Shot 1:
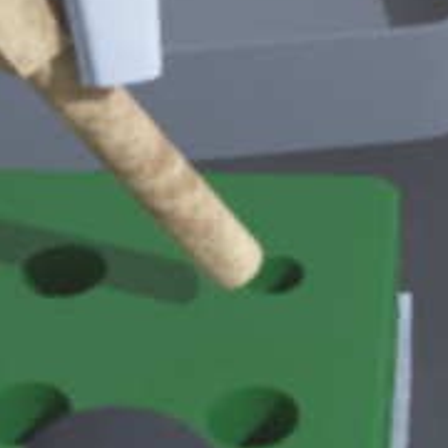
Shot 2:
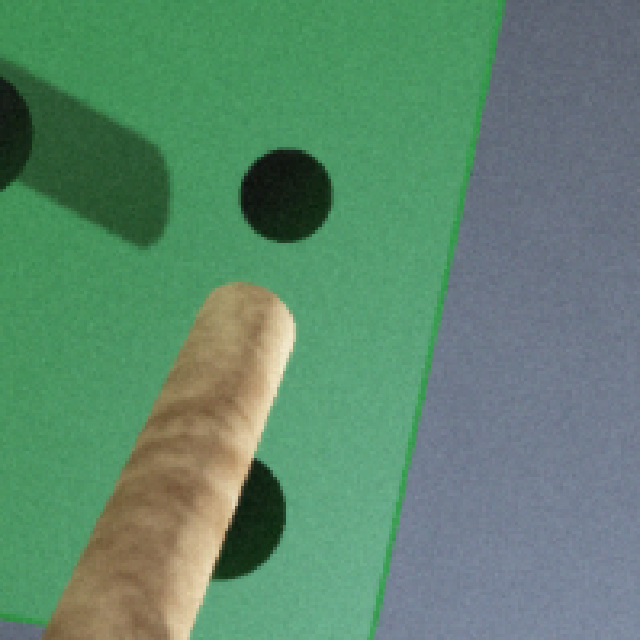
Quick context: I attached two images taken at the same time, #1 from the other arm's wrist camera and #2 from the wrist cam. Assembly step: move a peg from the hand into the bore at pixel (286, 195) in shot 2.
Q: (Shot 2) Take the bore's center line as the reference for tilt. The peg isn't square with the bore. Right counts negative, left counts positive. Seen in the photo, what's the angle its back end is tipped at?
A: 25°
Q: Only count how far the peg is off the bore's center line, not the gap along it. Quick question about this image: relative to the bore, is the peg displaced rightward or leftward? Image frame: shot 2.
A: It's displaced leftward.
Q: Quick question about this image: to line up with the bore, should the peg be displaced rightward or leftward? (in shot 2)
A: It should be displaced rightward.
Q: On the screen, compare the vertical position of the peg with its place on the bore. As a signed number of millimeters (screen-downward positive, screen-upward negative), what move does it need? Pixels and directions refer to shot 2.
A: -10.2 mm
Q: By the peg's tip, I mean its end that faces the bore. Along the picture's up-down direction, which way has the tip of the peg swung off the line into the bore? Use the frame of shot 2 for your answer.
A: Upward
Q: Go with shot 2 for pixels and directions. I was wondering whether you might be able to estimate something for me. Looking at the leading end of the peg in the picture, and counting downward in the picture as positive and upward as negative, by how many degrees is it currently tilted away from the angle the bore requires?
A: -13°
